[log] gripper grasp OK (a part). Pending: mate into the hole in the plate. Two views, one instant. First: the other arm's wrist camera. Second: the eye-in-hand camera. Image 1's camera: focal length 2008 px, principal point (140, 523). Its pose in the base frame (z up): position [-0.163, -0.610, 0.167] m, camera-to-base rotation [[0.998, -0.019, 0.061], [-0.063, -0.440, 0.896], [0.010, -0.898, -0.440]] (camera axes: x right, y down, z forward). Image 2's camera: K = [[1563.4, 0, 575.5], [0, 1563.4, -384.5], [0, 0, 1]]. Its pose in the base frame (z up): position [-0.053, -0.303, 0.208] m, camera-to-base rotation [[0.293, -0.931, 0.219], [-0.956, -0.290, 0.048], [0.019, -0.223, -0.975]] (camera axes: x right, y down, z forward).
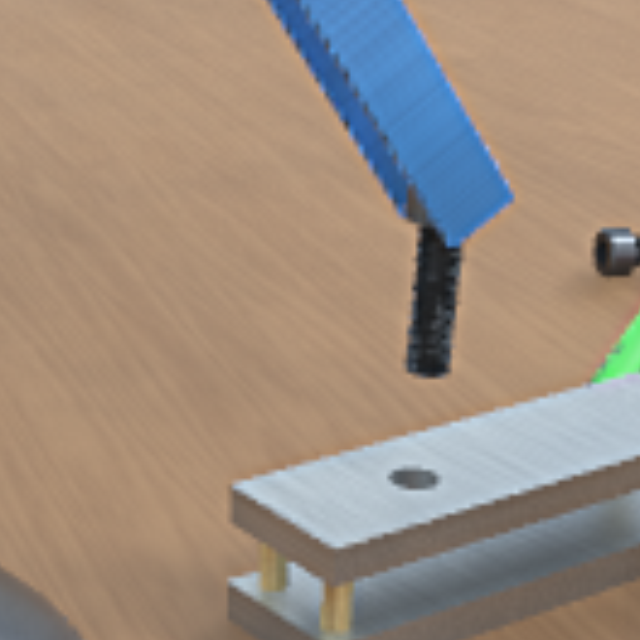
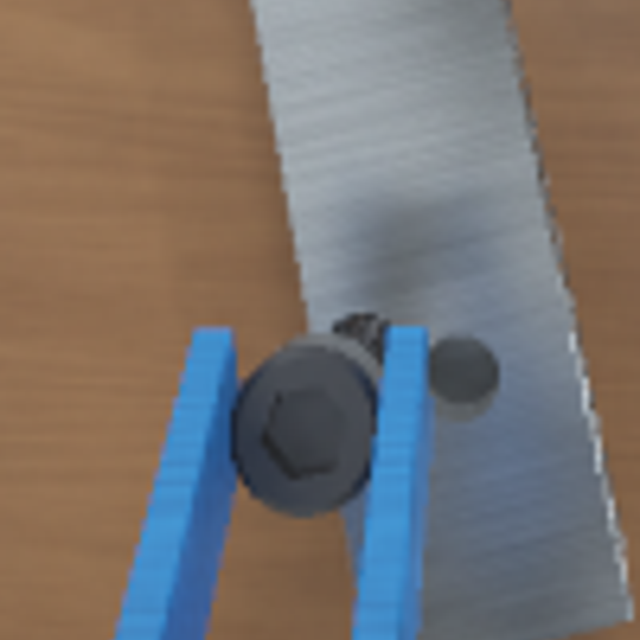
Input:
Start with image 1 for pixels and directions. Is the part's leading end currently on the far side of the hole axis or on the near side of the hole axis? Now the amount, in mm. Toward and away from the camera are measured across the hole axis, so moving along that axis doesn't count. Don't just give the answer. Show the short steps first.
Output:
Image 1: tip at (426, 370), hole at (413, 478)
Image 2: tip at (363, 353), hole at (459, 378)
Let g be the gap along the axis, d the offset away from image 1's camera, and s the offset to the right in image 1
s ≈ 0.8 mm
In image 1 it looks 18.4 mm out along the axis: 0.91 g + 0.41 d = 18.4
In image 2 it looks -9.8 mm across the axis (right is positive): -0.95 d + 0.3 s = -9.8
Solving: g = 15.5 mm, d = 10.6 mm
So: 10.6 mm to the far side
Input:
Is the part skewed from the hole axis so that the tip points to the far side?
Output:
No
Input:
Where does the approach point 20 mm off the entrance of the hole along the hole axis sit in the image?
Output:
(422, 368)
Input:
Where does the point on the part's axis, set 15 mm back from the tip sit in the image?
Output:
(435, 285)
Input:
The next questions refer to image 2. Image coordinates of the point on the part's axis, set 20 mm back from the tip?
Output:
(330, 397)
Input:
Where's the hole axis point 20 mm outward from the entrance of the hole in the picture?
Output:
(448, 431)
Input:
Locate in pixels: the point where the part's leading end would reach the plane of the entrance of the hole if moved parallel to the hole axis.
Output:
(379, 319)
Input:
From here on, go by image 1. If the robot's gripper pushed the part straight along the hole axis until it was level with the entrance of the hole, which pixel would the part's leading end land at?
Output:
(420, 453)
